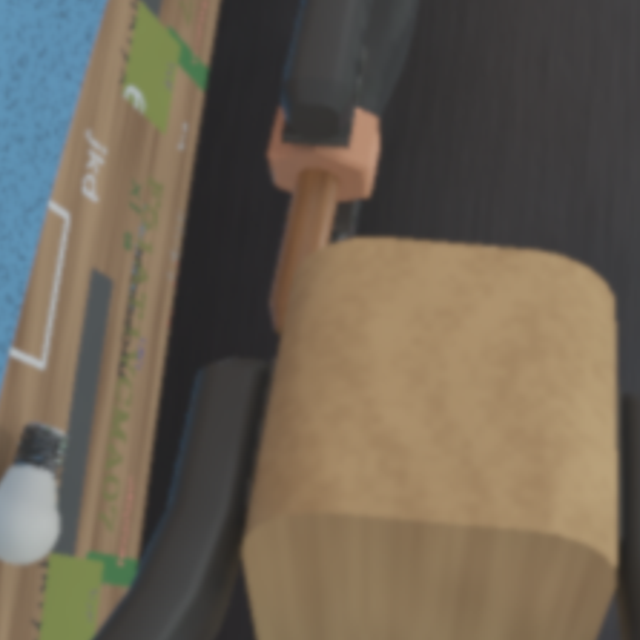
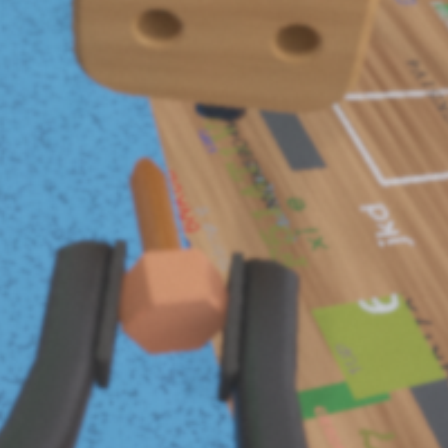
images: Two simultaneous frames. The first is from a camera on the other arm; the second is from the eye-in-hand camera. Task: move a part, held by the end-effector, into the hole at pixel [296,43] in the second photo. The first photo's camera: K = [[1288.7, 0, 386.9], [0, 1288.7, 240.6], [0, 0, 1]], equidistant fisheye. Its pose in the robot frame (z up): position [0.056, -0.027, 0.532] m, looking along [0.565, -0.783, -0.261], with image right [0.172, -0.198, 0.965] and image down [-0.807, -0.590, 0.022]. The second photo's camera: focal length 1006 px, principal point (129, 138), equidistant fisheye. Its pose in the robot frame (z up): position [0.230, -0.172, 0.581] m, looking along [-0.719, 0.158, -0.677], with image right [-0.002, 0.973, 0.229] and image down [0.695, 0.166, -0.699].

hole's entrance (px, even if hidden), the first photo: (443, 299)
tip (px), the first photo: (286, 331)
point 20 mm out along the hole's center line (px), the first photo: (456, 158)
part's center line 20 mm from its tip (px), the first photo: (318, 182)
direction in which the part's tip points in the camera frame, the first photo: [-0.16, 0.88, -0.44]
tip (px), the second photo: (144, 163)
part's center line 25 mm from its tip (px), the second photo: (173, 305)
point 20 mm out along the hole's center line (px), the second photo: (296, 154)
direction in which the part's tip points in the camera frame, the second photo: [-0.14, -0.70, 0.70]
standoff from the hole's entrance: 8.9 mm
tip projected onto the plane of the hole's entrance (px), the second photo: (150, 118)
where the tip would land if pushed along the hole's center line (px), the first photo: (275, 394)
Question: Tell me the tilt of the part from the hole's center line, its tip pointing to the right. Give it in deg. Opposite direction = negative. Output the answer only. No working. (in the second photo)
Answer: -15
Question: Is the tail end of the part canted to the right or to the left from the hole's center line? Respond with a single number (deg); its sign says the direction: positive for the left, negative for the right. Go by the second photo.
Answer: -15
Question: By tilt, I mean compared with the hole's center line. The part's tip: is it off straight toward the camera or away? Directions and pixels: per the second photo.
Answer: Away, by 3°.
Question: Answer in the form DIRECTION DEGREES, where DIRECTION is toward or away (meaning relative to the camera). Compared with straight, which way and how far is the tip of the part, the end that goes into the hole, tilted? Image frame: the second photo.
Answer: away 3
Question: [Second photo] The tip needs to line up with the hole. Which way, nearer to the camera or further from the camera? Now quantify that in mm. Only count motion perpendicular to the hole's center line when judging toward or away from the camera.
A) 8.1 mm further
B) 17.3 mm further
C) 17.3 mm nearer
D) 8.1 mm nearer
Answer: C
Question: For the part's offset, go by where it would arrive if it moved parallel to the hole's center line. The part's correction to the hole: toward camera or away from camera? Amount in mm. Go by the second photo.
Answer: Toward camera, 17.3 mm.
